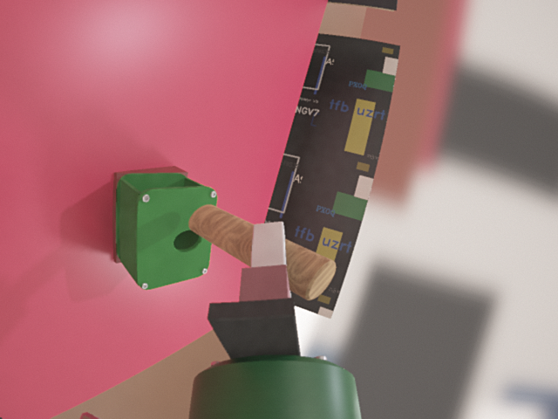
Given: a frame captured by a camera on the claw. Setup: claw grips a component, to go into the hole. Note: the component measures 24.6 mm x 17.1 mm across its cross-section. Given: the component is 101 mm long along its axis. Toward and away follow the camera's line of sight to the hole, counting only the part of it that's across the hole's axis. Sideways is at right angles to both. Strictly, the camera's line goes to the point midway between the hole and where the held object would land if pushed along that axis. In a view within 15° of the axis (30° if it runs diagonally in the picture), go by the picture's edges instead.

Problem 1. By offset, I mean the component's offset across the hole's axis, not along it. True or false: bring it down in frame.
True

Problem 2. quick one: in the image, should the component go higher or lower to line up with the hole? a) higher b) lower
b

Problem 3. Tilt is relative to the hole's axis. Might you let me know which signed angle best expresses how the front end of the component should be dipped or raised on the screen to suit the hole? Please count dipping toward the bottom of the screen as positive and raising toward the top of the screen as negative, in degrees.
-2°

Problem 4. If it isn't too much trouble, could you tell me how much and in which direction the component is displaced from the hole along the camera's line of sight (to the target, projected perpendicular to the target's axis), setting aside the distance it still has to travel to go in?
13.3 mm toward the camera

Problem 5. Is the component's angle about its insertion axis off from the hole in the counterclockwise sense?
Yes.

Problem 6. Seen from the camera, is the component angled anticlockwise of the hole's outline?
Yes
